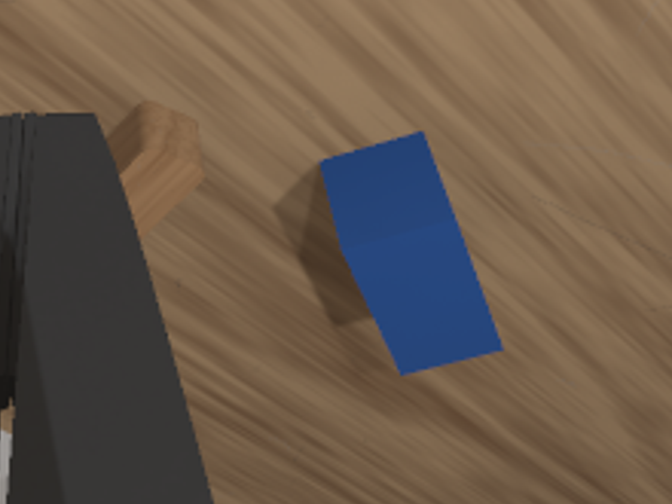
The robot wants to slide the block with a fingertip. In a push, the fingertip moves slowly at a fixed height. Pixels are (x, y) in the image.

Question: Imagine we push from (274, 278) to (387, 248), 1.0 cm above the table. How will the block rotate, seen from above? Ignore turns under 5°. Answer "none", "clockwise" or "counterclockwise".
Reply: none

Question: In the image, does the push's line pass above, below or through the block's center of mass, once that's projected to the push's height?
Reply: Through it

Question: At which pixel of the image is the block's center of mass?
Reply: (411, 255)
